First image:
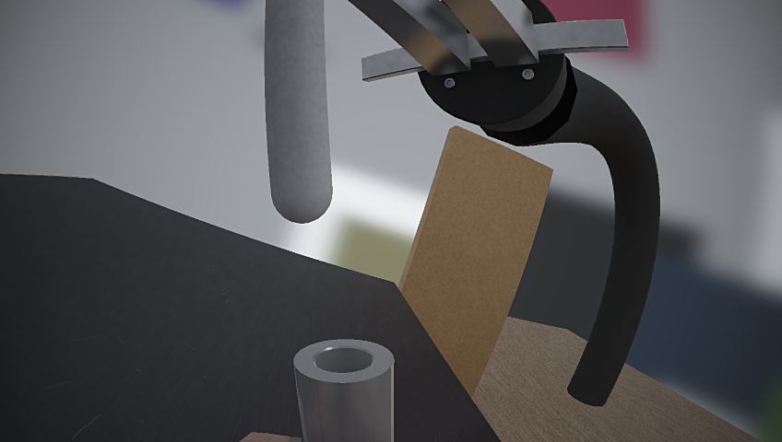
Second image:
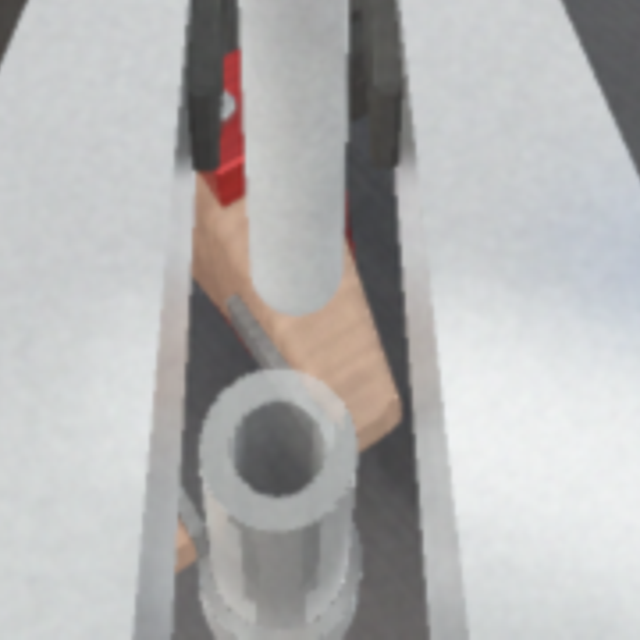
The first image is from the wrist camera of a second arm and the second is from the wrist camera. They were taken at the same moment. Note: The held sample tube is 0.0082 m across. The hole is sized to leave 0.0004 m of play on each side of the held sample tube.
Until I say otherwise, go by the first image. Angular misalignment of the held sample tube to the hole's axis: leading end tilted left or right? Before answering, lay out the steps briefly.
Leading end at (304, 222)
20 mm back along its center line: (295, 74)
If it were straight, that would be at (308, 78)
The difference has a component of 12.7 px left
At about 7.27 px/mm, that's 12.7 / 7.27 = 1.7 mm
Its rear end leans asin(1.7 / 20) = 5° that way, so its leading end points right
Answer: right
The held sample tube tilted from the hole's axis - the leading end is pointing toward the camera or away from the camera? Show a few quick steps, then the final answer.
Leading end at (304, 222)
20 mm back along its center line: (295, 74)
If it were straight, that would be at (308, 78)
The difference has a component of 6.0 px toward the camera
At about 2.74 px/mm, that's 6.0 / 2.74 = 2.2 mm
Its rear end leans asin(2.2 / 20) = 6° that way, so its leading end points away from the camera
Answer: away
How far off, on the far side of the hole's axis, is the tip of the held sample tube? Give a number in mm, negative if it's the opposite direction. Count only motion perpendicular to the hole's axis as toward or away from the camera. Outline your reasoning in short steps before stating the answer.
The first image: leading end at (304, 222), hole at (343, 358)
The second image: leading end at (297, 293), hole at (278, 446)
Let g be the gap along the axis, d the offset away from the first image's camera, and s the offset to the right in the first image
s ≈ -4.8 mm
In the first image it looks 17.6 mm out along the axis: 0.9 g + 0.44 d + 0.02 s = 17.6
In the second image it looks 12.5 mm out along the axis: 0.36 g - 0.69 d - 0.63 s = 12.5
Solving: g = 21.0 mm, d = -2.8 mm
Answer: -2.8
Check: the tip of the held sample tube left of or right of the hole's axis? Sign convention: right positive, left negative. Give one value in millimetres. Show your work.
Leading end at (304, 222), hole at (343, 358)
Gap along the axis ≈ 21.0 mm
Pushed straight in, it lands at (312, 367)
Its miss has a component of 32.1 px left
Scale that way ≈ 6.67 px/mm
Offset = 32.1 / 6.67 = 4.8 mm
Answer: -4.8
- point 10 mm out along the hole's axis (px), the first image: (341, 296)
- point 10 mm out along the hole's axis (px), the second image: (278, 403)
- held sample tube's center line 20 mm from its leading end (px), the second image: (295, 146)
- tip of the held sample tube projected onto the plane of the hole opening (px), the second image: (295, 393)
